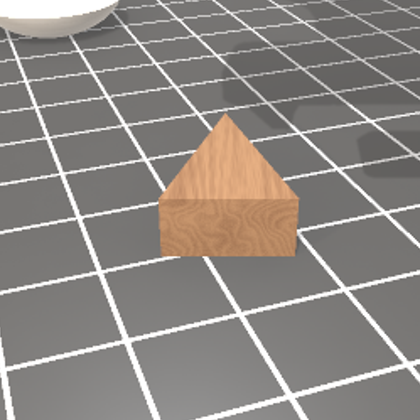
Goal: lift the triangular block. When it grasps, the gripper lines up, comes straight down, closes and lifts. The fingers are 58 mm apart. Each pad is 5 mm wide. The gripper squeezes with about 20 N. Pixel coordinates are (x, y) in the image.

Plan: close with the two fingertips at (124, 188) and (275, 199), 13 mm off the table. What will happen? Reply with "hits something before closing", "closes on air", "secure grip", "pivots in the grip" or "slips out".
hits something before closing
